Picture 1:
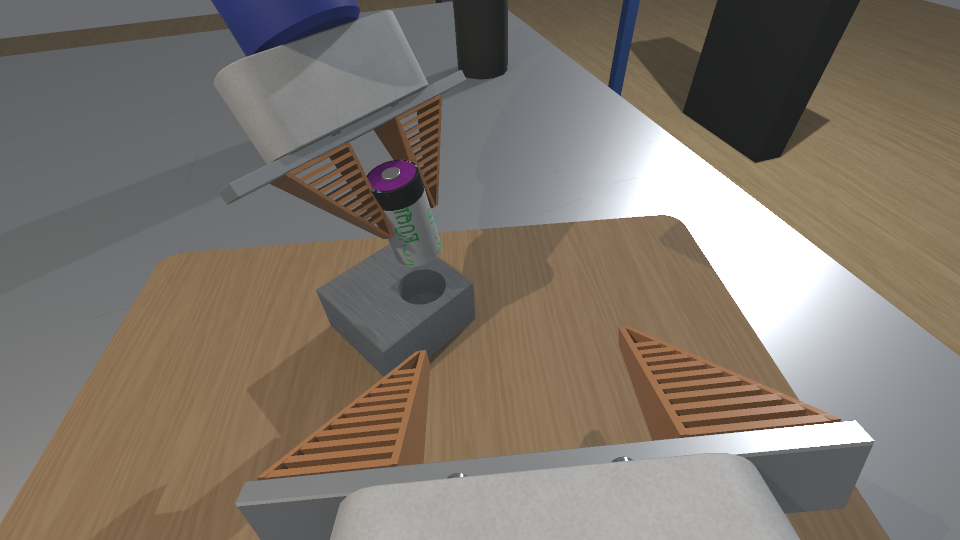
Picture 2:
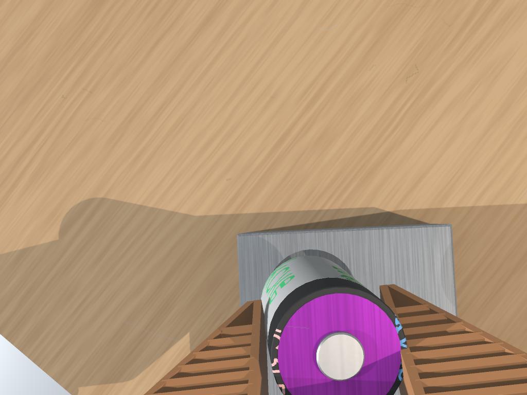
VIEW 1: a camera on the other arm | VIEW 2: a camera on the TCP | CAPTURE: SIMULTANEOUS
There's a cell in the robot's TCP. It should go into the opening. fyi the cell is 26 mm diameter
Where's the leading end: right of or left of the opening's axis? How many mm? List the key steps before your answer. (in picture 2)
Leading end at (308, 303), opening at (311, 294)
Gap along the axis ≈ 29.8 mm
Pushed straight in, it lands at (308, 290)
Its miss has a component of 3.0 px left
Scale that way ≈ 3.16 px/mm
Offset = 3.0 / 3.16 = 0.9 mm
So: 0.9 mm left
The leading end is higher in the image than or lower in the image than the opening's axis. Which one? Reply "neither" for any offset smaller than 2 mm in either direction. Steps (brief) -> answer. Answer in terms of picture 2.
Leading end at (308, 303), opening at (311, 294)
Gap along the axis ≈ 29.8 mm
Pushed straight in, it lands at (308, 290)
Its miss has a component of 3.7 px up in the image
Scale that way ≈ 3.16 px/mm
Offset = 3.7 / 3.16 = 1.2 mm
So: neither
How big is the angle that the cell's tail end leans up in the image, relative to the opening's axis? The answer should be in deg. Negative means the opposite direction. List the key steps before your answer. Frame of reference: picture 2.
Leading end at (308, 303)
50 mm back along its center line: (339, 355)
If it were straight, that would be at (308, 338)
The difference has a component of 16.2 px down in the image
At about 5.36 px/mm, that's 16.2 / 5.36 = 3.0 mm
Its tail end leans asin(3.0 / 50) = 3° that way, so its leading end points up in the image
So: -3
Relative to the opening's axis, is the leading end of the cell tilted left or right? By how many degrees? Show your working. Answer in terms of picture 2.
Leading end at (308, 303)
50 mm back along its center line: (339, 355)
If it were straight, that would be at (308, 338)
The difference has a component of 31.1 px right
At about 5.34 px/mm, that's 31.1 / 5.34 = 5.8 mm
Its tail end leans asin(5.8 / 50) = 7° that way, so its leading end points left
So: 7° left
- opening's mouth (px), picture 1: (422, 286)
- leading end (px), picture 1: (418, 249)
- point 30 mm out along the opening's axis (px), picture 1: (415, 249)
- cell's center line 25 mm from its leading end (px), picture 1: (405, 215)
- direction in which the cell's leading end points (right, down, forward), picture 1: [0.15, 0.67, 0.73]
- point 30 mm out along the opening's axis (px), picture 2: (312, 307)
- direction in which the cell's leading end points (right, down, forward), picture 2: [-0.04, -0.02, 1.00]
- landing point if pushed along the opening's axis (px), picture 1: (424, 286)
